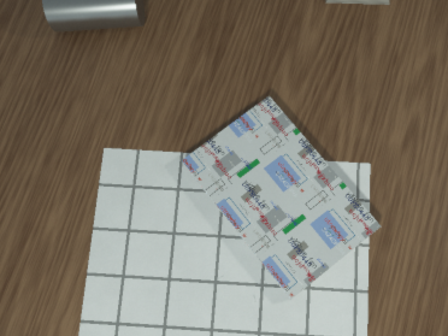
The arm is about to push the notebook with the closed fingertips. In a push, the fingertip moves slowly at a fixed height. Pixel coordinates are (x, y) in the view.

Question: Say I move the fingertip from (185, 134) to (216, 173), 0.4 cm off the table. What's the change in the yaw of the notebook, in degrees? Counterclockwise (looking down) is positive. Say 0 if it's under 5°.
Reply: 10
